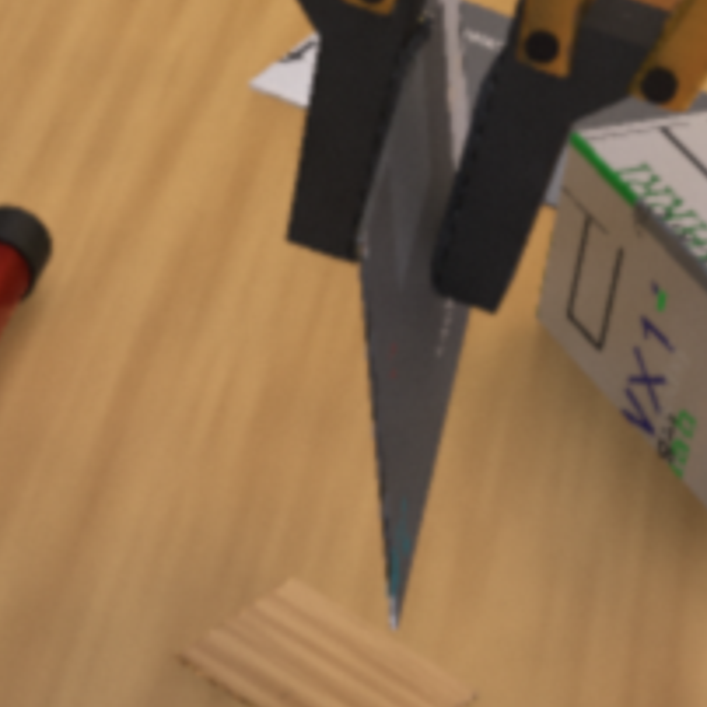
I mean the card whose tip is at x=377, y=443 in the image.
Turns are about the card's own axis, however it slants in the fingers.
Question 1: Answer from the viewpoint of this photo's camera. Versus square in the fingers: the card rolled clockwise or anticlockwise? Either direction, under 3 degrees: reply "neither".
anticlockwise
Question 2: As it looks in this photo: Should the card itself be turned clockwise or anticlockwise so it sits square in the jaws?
clockwise
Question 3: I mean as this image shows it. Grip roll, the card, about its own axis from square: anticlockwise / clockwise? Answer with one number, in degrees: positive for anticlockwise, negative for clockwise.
17
